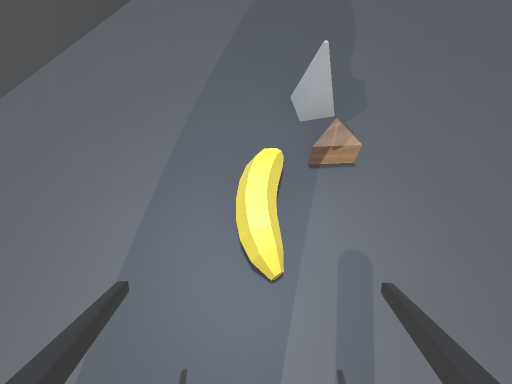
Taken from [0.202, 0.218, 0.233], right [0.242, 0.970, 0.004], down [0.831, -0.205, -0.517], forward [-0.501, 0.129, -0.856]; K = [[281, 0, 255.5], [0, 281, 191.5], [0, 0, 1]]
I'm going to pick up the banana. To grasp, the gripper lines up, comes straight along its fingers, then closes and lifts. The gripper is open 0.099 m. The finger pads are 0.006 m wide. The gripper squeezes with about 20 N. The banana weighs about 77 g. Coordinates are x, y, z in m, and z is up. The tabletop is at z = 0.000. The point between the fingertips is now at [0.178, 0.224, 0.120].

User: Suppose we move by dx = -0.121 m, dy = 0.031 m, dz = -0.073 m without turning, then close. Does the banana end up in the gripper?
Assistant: No.

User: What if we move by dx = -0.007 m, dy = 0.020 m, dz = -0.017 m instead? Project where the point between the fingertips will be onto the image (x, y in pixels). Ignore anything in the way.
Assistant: [293, 270]

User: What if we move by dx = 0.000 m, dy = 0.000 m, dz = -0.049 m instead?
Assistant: [254, 307]
